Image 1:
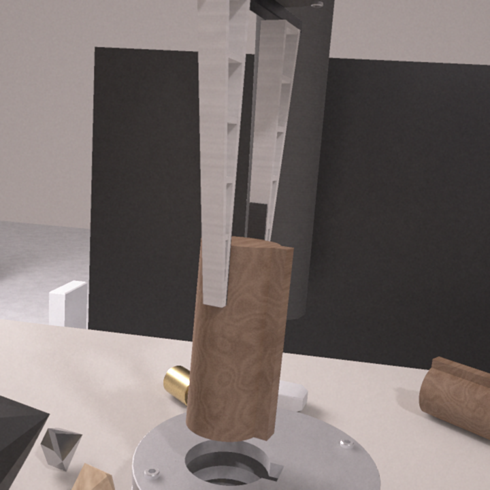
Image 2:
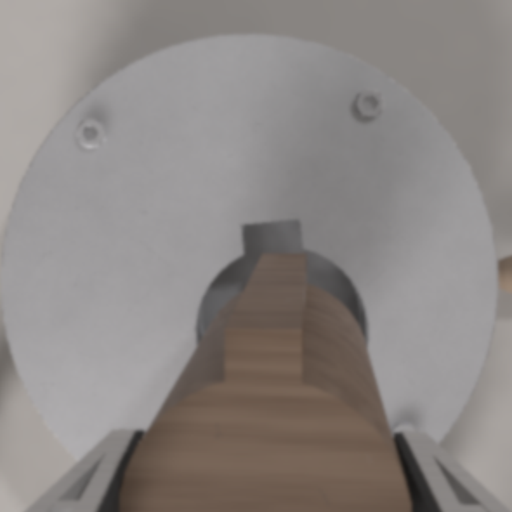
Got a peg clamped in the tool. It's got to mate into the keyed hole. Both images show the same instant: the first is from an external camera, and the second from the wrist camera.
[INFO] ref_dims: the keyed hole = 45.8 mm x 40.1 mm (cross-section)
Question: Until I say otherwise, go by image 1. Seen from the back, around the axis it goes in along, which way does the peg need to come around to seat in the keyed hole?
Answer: Counterclockwise
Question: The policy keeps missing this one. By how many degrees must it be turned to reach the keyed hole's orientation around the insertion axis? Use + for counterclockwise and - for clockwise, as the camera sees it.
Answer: 6°
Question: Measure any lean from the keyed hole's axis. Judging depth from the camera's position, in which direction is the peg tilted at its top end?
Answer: Away from the camera's position
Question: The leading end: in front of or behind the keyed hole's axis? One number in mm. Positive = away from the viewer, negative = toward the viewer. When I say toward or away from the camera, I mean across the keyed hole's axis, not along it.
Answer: 1.0
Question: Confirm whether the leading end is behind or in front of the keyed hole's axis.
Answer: Behind
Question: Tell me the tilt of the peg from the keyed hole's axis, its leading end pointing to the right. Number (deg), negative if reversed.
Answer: -1
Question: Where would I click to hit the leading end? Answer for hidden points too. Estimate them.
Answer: [223, 423]
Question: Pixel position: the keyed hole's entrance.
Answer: [227, 460]
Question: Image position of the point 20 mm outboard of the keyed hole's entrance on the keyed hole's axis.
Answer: [230, 420]
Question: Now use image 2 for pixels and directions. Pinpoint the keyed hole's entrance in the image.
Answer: [281, 332]
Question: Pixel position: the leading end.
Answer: [284, 363]
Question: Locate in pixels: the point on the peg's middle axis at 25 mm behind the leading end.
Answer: [280, 393]
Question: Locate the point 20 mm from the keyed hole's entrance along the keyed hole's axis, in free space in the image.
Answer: [283, 351]
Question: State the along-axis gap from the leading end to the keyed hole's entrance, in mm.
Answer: 17.9
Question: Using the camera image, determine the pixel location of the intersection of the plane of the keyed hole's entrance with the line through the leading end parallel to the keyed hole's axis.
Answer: [283, 345]
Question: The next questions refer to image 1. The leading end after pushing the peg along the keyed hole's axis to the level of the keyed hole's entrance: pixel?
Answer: [221, 458]
